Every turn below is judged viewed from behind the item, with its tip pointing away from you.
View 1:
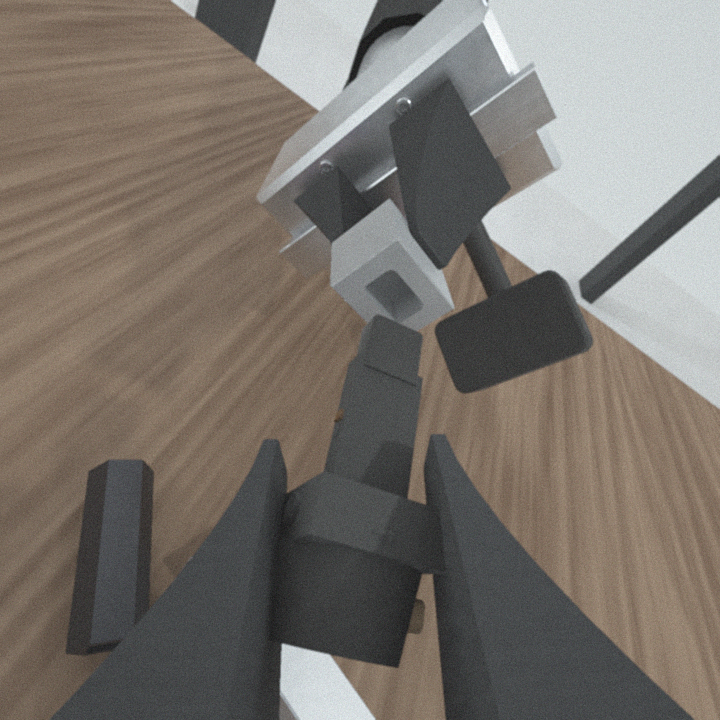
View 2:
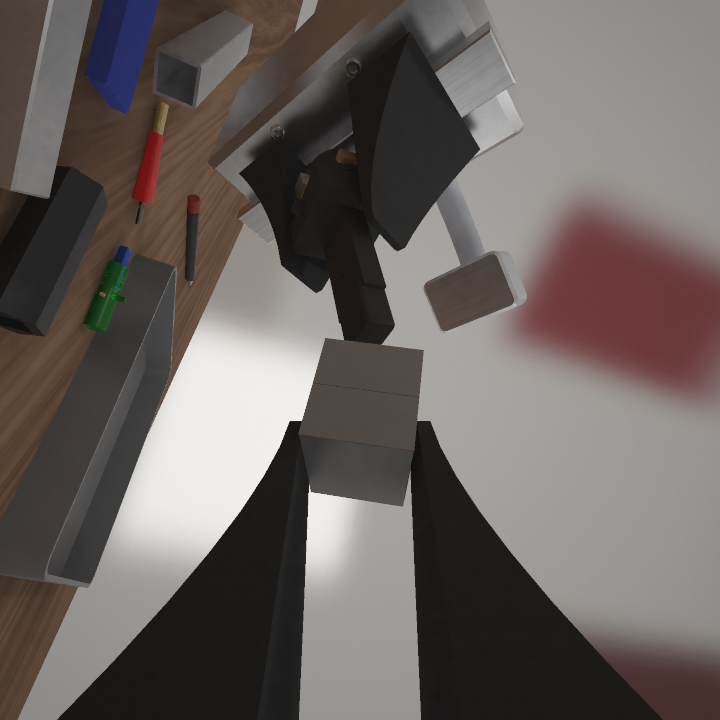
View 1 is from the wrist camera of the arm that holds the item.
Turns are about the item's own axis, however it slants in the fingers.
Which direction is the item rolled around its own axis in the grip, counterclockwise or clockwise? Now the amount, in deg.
25° clockwise
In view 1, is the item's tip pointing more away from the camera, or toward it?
Away
